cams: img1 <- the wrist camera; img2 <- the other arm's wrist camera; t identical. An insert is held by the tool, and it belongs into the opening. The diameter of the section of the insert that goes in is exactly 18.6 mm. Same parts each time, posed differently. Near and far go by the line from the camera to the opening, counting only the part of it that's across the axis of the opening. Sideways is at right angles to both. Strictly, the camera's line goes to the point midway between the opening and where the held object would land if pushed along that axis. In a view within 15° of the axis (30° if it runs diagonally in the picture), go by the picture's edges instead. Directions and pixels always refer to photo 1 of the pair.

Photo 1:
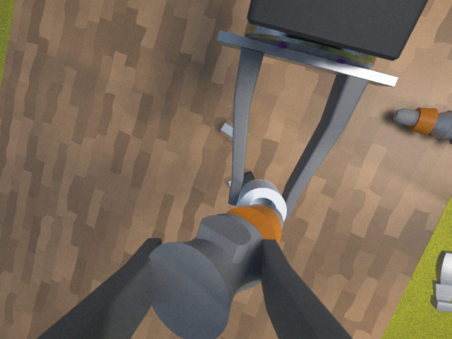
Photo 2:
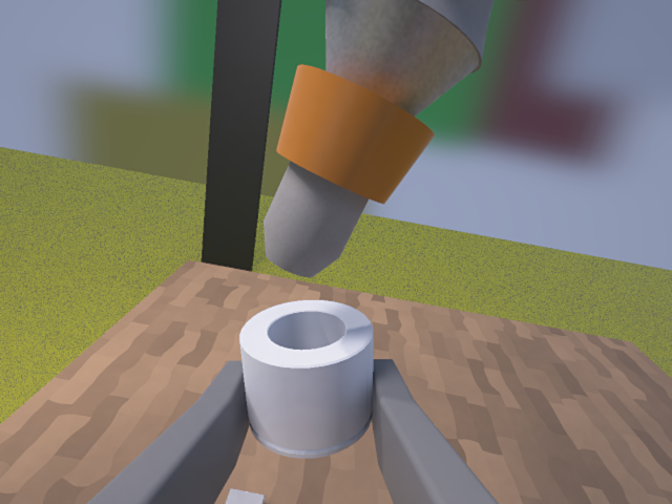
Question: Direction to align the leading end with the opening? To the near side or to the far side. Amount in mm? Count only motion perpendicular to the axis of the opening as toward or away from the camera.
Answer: Far side, 1.8 mm
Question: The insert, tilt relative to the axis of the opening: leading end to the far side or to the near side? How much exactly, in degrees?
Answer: Far side, 12.1 degrees
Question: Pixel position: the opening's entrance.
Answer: [262, 211]
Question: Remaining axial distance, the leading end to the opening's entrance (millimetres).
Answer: 18.6 mm

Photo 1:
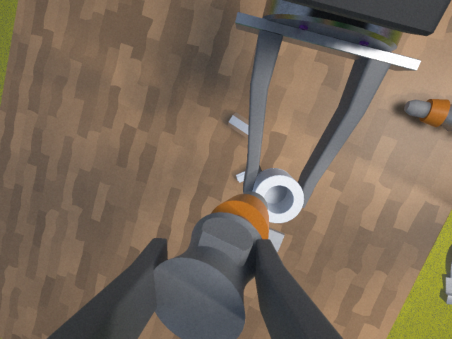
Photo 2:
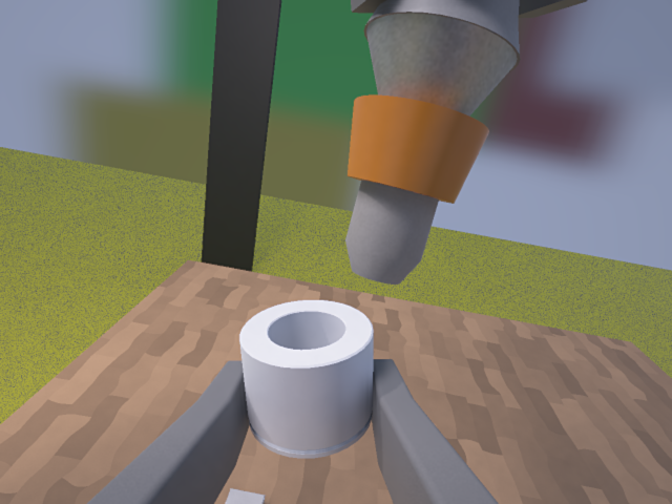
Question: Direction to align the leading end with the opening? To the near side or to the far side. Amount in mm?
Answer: Far side, 9.1 mm
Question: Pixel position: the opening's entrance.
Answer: [278, 199]
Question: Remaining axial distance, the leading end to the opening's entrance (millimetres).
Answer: 12.9 mm

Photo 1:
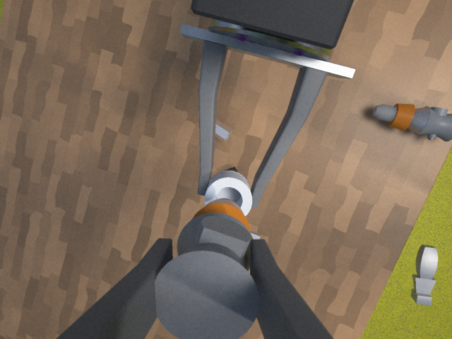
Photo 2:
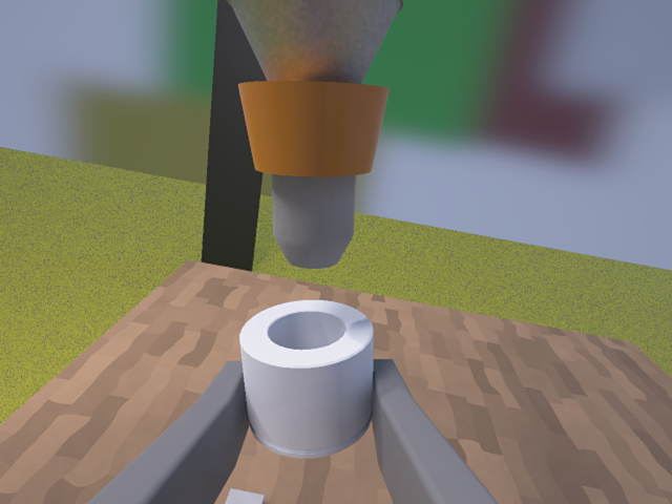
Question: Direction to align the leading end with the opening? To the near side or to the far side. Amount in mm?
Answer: Near side, 0.1 mm
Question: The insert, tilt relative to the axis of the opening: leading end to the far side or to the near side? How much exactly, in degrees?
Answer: Near side, 0.6 degrees
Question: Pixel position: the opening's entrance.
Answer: [228, 200]
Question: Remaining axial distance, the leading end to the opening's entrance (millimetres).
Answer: 17.7 mm

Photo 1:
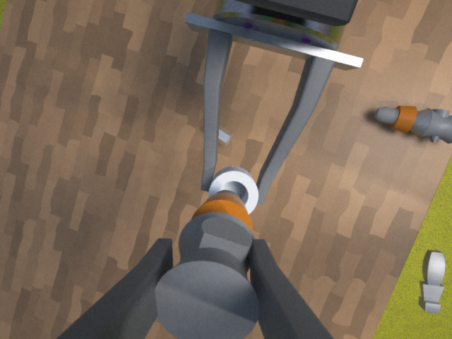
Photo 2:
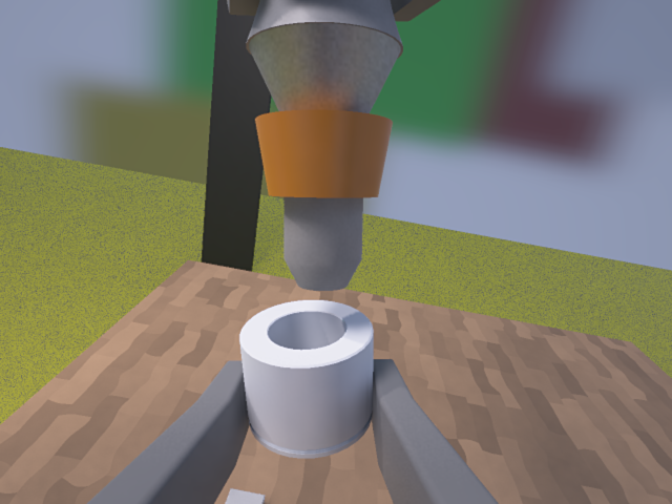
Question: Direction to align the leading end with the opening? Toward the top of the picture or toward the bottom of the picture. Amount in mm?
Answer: Up, 0.1 mm
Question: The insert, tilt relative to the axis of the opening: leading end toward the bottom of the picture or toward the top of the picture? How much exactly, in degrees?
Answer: Up, 9.0 degrees
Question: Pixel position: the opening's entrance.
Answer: [233, 195]
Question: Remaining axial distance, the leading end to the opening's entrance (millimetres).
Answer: 11.1 mm
